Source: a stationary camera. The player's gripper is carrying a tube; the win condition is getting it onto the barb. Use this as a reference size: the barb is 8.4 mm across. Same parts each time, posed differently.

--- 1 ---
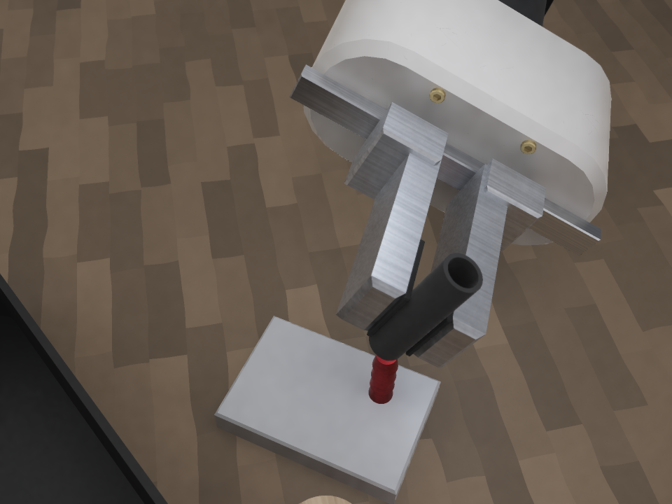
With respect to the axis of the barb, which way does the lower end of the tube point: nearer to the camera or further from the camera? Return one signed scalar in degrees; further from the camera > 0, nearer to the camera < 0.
1

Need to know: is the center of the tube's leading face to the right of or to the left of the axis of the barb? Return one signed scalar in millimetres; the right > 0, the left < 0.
-0.8

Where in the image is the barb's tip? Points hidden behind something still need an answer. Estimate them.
(386, 355)

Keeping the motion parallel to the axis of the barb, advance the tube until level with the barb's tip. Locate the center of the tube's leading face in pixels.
(381, 371)

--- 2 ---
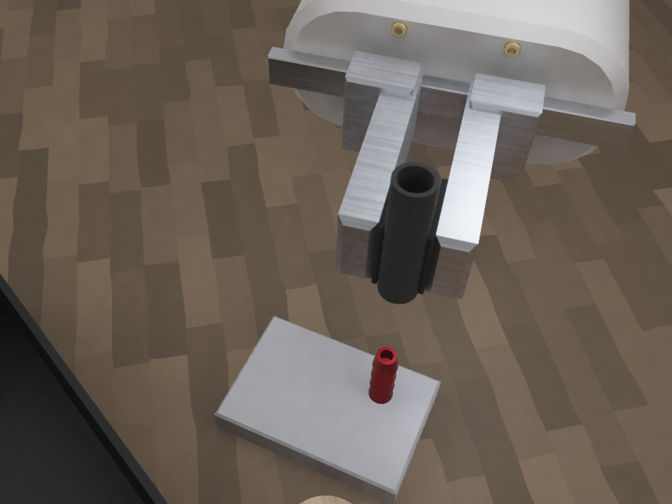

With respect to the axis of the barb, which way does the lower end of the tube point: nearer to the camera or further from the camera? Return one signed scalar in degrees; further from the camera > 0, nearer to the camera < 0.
0

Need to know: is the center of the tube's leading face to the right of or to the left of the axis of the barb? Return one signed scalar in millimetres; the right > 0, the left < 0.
0.0

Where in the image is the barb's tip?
(386, 355)

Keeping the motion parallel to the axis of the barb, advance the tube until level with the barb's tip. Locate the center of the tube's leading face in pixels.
(386, 355)

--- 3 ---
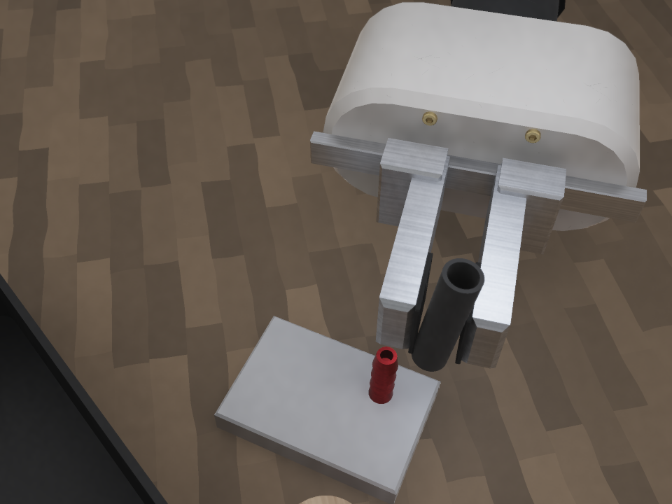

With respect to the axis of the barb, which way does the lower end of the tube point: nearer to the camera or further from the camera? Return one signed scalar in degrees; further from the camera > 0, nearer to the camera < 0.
0

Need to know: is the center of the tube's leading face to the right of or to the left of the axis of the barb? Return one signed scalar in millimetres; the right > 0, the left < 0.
12.9

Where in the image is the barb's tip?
(386, 355)

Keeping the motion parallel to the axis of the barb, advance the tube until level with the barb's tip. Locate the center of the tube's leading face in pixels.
(427, 363)

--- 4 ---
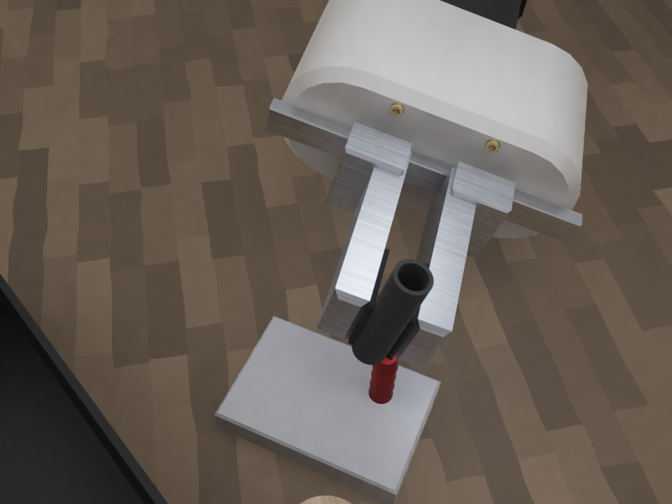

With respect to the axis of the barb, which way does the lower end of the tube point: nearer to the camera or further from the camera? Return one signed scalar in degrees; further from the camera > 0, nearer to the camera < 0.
2

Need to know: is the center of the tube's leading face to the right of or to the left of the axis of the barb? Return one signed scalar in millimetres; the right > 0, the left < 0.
-5.8

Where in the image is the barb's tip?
(386, 355)

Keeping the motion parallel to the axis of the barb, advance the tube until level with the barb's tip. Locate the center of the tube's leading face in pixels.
(368, 355)

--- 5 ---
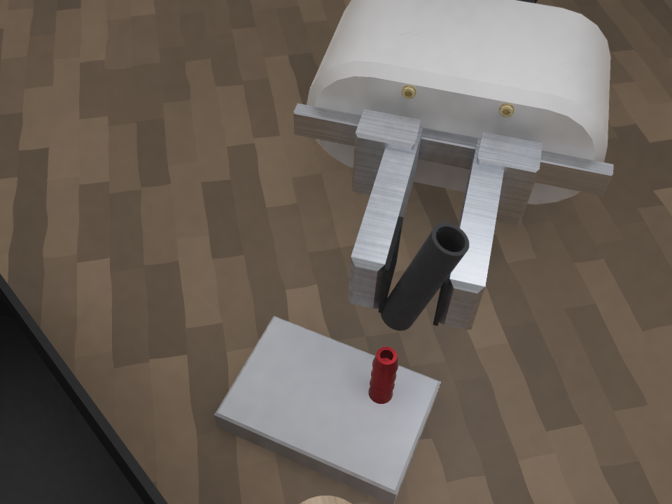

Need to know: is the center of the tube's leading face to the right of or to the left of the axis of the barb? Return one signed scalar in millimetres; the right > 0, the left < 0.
1.1

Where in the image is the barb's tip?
(386, 355)

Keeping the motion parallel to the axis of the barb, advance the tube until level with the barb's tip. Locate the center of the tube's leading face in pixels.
(395, 321)

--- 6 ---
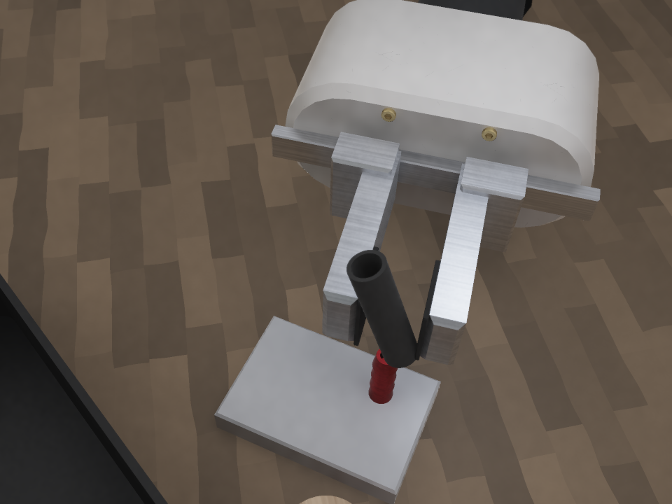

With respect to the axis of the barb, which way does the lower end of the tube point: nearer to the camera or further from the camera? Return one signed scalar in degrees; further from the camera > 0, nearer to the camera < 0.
0

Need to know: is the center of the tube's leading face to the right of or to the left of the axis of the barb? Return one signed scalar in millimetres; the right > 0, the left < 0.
4.4

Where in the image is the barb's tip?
(386, 355)

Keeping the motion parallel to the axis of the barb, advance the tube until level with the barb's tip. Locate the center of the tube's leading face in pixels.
(400, 358)

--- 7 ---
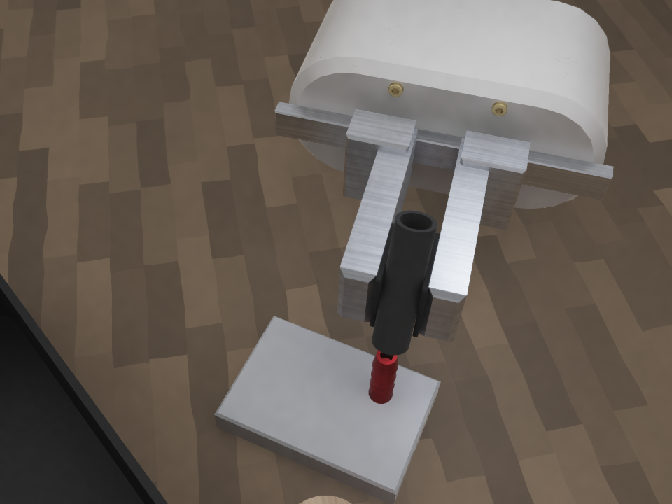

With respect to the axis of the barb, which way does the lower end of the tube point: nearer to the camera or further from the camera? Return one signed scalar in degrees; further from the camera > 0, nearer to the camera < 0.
-19

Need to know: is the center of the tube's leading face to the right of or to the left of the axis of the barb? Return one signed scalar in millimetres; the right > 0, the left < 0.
0.5

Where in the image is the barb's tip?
(386, 355)

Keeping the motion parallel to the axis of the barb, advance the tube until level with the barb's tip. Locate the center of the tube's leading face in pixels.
(386, 365)

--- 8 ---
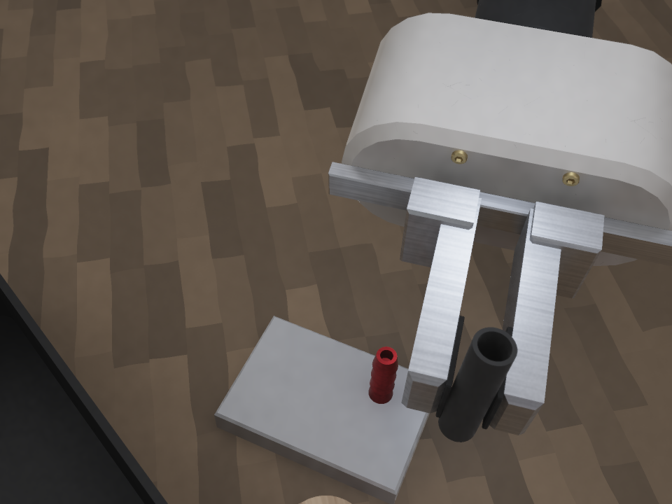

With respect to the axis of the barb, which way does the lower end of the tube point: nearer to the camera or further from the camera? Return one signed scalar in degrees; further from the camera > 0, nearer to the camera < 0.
-2

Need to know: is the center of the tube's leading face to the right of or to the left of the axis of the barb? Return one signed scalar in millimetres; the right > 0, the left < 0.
25.6

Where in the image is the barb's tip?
(386, 355)

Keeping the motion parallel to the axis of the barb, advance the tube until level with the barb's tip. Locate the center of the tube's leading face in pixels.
(456, 427)
